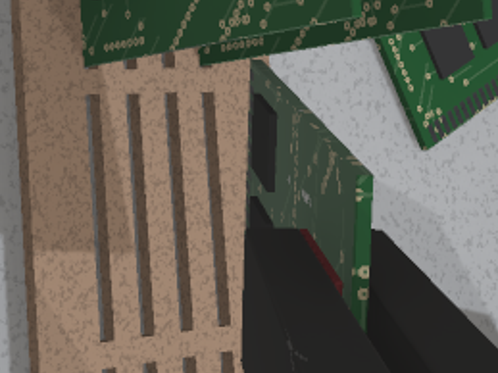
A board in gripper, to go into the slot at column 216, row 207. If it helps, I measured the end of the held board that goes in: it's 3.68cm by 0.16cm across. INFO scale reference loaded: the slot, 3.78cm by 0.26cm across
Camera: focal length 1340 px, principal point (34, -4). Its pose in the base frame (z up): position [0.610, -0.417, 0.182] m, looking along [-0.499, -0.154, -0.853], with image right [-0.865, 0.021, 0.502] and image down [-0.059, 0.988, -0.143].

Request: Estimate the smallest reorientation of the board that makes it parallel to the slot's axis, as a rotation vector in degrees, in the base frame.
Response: [16, -30, 0]
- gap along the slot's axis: 25.3 mm
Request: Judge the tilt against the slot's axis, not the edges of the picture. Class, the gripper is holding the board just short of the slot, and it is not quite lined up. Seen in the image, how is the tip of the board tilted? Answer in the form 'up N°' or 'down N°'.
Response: up 16°
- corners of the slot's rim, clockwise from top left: (201, 91), (213, 91), (231, 325), (218, 327)
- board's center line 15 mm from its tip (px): (268, 216)
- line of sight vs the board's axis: 17°
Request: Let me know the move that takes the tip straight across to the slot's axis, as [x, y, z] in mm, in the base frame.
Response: [-13.1, 3.0, 0.0]
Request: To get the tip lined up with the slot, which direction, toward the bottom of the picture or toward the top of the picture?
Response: down
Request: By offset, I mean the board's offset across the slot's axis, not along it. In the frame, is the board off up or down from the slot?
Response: up
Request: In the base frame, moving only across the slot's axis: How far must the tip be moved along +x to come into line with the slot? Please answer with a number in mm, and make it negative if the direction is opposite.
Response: -13.1
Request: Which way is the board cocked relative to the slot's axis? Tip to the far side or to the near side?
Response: far side
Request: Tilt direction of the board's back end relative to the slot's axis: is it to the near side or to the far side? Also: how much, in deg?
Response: near side, 31°
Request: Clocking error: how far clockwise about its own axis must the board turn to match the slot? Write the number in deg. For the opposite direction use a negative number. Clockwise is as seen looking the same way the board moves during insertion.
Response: 0
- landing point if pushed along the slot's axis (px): (149, 190)
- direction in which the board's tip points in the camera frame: [0.01, -0.12, 0.99]
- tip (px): (251, 186)
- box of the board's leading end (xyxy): [241, 58, 261, 311]
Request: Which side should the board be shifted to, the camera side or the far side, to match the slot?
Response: The far side, 13.1 mm.
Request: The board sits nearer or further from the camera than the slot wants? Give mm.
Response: Nearer, 13.1 mm.
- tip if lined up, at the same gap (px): (322, 206)
